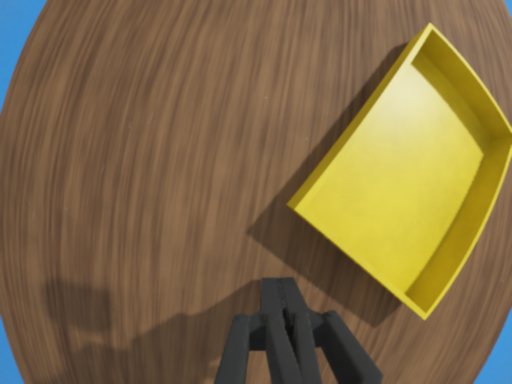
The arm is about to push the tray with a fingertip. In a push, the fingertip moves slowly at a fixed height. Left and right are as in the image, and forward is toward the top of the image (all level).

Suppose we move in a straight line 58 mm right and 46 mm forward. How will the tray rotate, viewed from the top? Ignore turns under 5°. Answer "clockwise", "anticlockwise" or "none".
none

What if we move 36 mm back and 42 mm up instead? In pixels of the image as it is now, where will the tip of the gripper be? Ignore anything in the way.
(281, 371)
